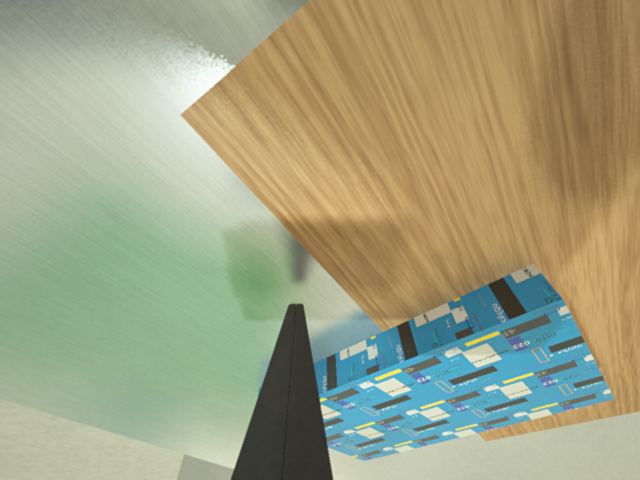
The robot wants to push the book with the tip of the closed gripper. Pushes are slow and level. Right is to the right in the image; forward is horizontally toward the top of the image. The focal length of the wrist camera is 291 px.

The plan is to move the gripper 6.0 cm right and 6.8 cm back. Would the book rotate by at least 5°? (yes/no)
no

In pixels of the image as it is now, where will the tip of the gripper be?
[400, 378]

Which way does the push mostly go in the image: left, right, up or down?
right

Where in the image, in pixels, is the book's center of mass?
[422, 393]
